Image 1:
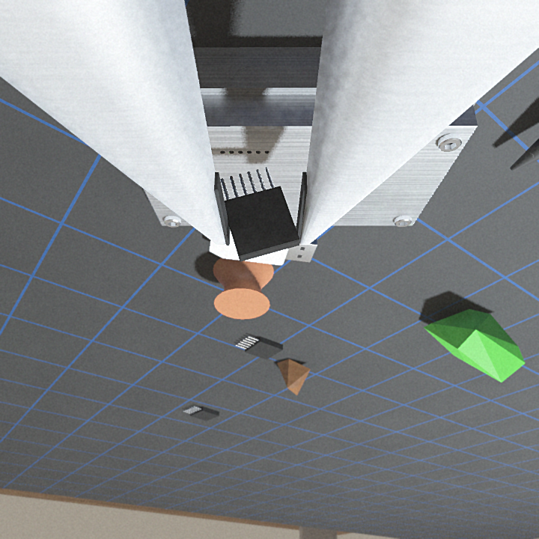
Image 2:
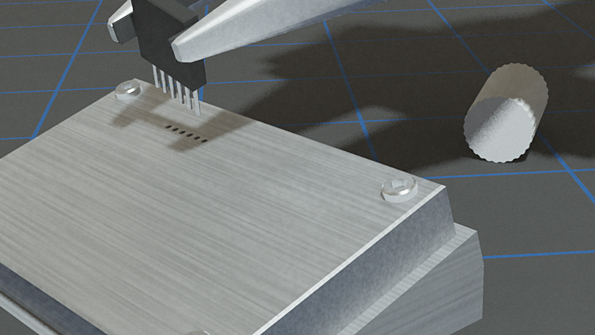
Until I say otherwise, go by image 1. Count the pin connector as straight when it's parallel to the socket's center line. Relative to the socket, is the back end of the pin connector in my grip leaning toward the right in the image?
Yes
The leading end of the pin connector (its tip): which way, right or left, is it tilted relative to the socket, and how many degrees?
Left, 17°
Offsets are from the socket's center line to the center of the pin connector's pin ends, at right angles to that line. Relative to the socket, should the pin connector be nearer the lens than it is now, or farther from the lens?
Farther
